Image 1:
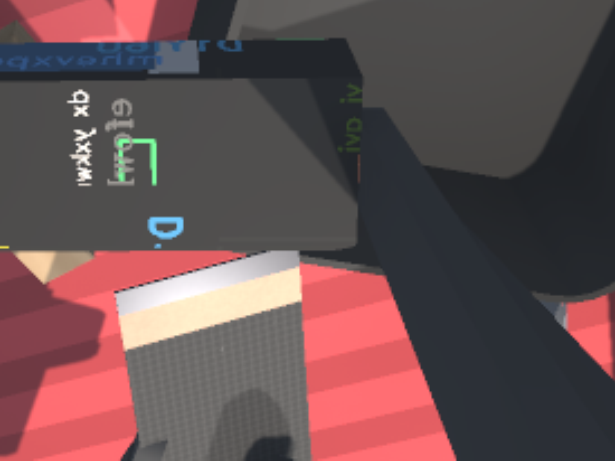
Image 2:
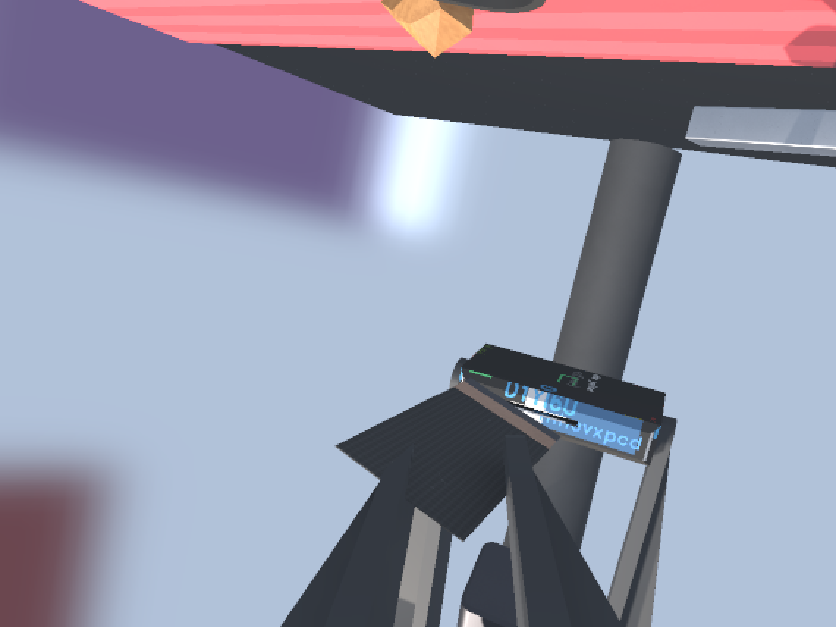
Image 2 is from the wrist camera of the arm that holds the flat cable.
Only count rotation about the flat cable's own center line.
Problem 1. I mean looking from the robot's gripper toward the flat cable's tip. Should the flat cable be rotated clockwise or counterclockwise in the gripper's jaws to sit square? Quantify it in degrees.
counterclockwise, 29°
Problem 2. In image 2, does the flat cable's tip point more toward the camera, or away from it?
away
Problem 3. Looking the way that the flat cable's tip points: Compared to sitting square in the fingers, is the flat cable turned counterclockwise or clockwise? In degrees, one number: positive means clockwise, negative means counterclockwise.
29
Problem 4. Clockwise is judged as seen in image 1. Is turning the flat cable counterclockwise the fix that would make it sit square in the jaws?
no
